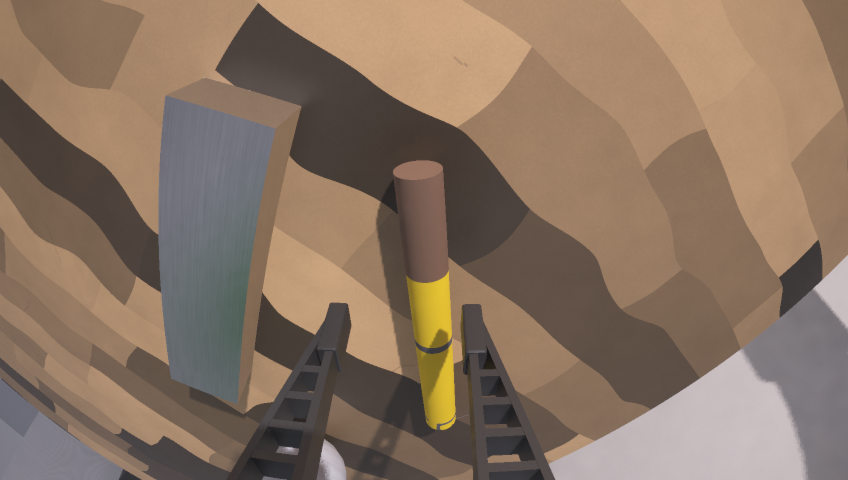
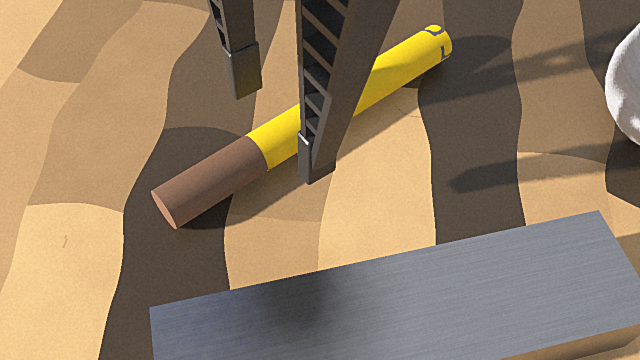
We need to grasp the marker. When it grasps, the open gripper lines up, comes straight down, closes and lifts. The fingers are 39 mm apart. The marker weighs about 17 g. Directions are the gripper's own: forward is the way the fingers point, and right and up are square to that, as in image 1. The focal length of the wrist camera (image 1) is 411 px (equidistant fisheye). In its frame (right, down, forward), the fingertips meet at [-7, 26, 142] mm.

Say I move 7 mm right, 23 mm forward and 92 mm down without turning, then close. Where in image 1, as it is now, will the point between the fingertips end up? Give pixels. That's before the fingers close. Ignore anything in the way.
[428, 409]

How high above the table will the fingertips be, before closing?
3 mm

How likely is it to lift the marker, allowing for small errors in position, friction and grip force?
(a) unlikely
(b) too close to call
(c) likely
c

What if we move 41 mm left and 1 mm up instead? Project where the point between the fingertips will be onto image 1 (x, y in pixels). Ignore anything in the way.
[292, 310]

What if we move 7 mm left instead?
[384, 315]

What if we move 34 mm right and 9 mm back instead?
[505, 333]

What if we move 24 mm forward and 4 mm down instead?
[408, 282]

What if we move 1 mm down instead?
[405, 318]

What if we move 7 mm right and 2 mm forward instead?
[425, 311]
